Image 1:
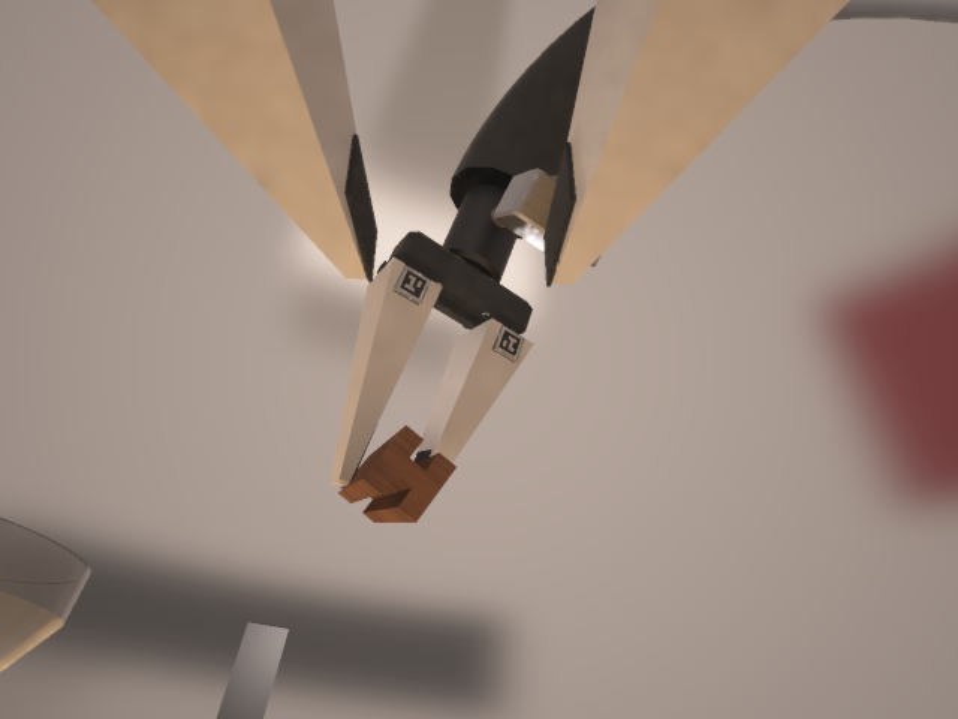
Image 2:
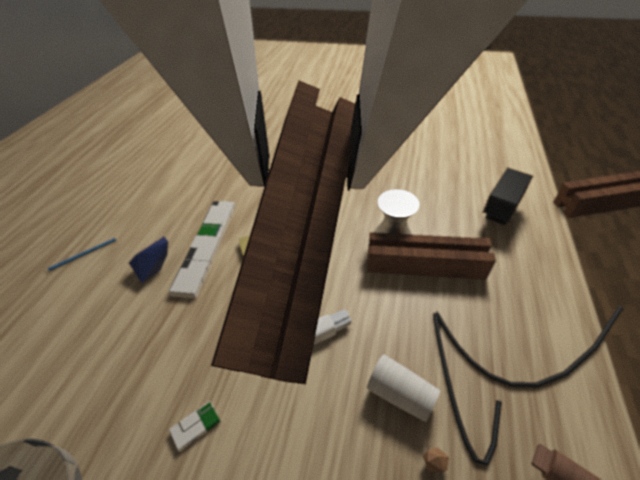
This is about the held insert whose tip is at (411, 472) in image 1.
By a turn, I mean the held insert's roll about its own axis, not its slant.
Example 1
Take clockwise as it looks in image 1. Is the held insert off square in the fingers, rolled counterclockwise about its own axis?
no
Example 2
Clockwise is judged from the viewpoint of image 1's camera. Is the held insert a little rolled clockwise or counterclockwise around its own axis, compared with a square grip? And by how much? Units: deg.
clockwise, 16°
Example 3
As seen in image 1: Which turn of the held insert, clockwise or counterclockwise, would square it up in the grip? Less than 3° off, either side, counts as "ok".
counterclockwise
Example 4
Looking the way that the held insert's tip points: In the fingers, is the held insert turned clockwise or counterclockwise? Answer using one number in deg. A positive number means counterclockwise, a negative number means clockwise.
16
